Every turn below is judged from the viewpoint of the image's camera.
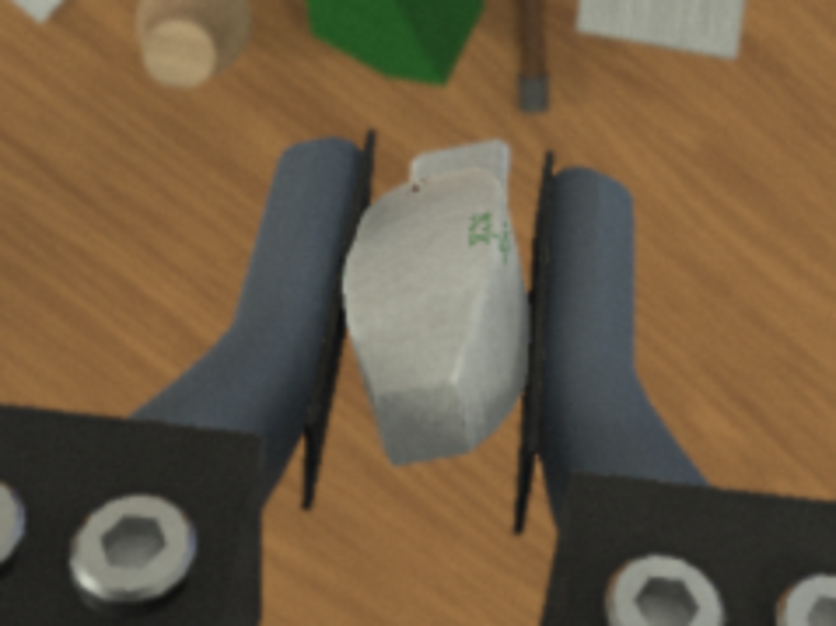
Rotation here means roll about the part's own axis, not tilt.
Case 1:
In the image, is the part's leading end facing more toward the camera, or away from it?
away
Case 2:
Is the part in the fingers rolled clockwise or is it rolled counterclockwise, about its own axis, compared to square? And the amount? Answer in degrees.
counterclockwise, 18.8 degrees
